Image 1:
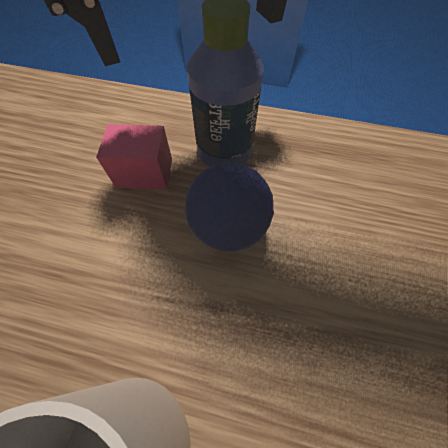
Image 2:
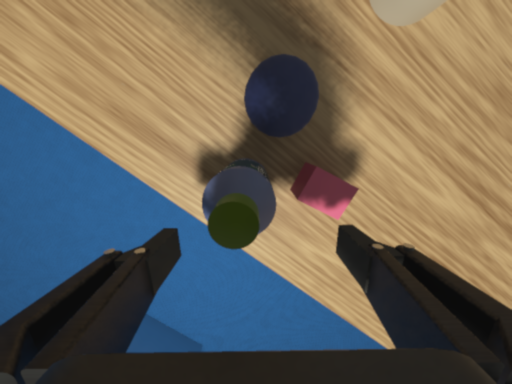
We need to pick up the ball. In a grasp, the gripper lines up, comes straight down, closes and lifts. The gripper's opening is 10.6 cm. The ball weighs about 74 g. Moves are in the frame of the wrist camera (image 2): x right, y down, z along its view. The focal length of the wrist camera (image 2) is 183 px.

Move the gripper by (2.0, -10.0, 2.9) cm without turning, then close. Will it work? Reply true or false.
true
